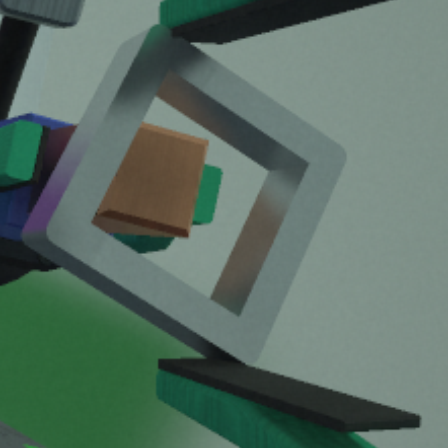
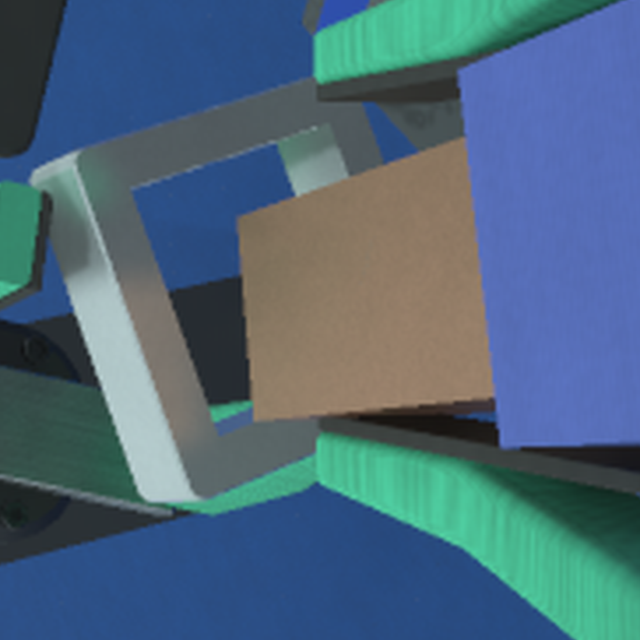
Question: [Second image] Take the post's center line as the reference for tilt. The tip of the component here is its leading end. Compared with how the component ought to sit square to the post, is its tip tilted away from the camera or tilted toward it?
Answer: Away from the camera
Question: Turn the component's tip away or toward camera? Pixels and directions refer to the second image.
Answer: toward
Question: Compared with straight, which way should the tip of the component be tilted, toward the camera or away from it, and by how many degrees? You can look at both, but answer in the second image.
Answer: Toward the camera, 6°
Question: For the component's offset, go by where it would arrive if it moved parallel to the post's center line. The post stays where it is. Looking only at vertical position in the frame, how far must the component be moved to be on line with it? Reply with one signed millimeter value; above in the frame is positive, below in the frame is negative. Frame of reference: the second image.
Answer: -5 mm
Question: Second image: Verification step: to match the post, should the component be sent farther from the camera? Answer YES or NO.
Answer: NO
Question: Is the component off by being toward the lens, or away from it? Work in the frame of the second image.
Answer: Away from the lens, 7 mm.
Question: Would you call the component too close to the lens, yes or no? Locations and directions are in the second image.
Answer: No
